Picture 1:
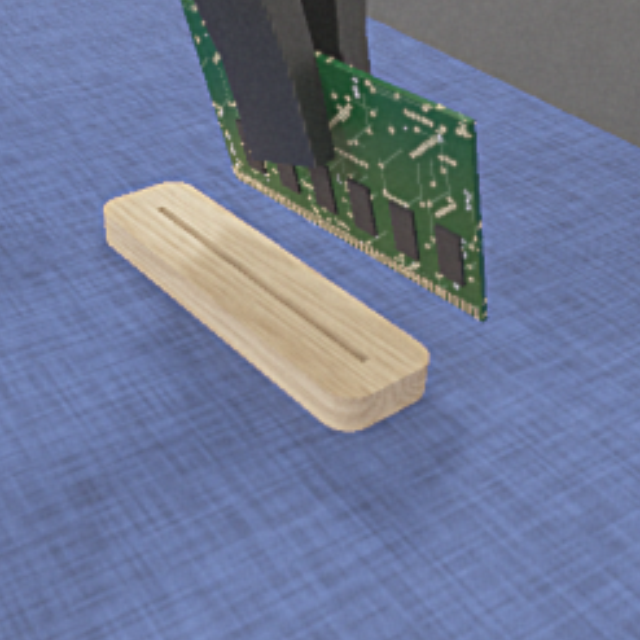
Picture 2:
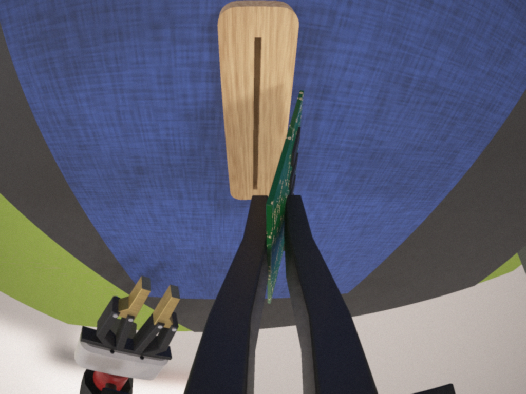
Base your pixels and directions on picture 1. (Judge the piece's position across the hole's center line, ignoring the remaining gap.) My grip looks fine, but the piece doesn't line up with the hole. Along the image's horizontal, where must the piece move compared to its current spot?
To the left of it.
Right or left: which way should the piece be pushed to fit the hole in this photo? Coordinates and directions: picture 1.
It should be pushed to the left.
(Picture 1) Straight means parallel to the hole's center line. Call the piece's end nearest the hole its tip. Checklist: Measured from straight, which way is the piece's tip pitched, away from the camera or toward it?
The tip is pitched 13° away from the camera.
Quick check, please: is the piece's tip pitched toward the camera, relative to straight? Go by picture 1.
No
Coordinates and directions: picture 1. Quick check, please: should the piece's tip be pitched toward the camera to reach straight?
Yes
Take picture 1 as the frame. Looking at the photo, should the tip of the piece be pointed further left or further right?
It should be pointed further left.
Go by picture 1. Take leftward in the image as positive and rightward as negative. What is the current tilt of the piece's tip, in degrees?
-13°
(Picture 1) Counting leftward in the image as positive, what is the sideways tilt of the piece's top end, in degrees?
13°
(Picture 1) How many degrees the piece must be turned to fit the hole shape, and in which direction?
3° clockwise
